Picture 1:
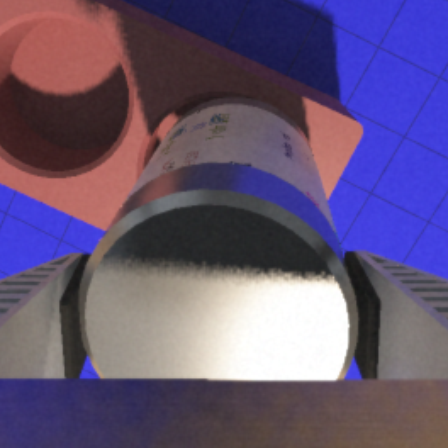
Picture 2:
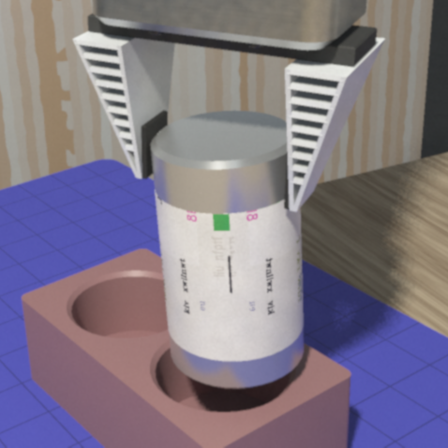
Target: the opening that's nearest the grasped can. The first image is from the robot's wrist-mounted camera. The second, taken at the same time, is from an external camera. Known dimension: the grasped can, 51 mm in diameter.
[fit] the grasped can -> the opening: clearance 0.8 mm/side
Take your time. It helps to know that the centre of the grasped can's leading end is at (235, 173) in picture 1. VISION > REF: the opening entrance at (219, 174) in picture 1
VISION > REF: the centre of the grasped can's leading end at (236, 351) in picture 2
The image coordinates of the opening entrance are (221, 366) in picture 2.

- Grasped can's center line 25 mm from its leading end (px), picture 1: (231, 200)
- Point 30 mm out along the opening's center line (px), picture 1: (216, 204)
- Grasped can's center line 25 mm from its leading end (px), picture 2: (233, 295)
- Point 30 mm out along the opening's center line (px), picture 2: (220, 300)
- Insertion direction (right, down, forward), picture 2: [0.07, 0.91, 0.42]
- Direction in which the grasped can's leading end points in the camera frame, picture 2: [0.11, 0.90, 0.42]
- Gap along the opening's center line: 7 mm
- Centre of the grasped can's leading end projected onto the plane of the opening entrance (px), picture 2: (236, 366)
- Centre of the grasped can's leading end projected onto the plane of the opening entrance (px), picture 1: (235, 167)

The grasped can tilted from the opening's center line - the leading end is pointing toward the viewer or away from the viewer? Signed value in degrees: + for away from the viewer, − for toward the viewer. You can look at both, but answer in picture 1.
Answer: -1.3

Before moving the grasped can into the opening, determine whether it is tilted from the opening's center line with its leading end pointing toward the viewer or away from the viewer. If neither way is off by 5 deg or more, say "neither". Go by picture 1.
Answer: neither
